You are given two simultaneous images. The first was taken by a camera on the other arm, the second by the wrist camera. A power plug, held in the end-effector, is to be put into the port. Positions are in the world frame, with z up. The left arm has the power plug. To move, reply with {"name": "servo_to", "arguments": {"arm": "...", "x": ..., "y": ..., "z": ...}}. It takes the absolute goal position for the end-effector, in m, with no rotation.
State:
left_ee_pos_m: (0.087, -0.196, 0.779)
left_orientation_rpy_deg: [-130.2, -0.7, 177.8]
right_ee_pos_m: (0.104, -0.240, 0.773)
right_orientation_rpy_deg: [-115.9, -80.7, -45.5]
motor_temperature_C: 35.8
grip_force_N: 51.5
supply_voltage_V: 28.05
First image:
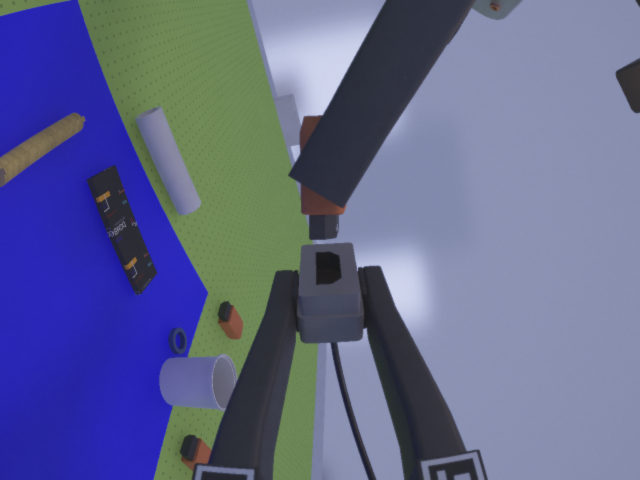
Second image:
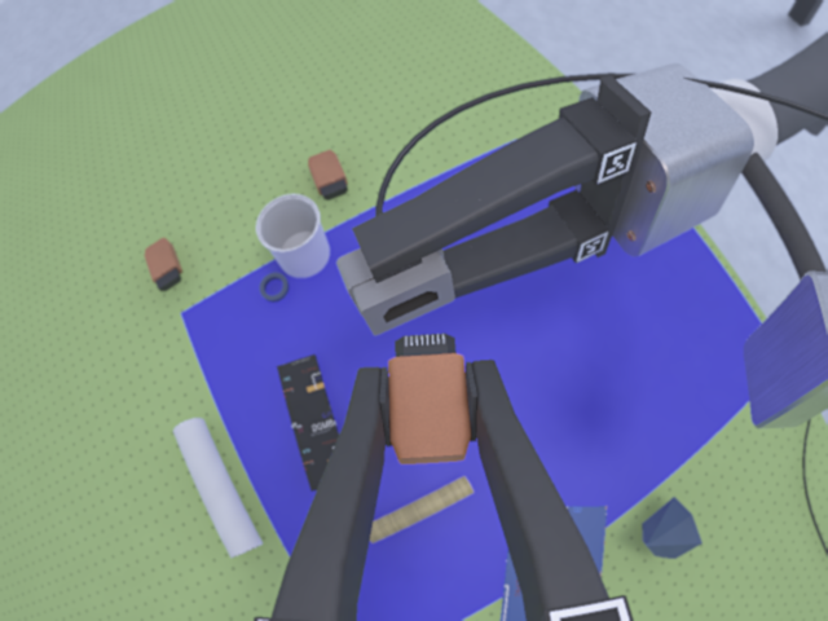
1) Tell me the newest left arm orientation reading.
[-130.2, -0.7, 177.8]
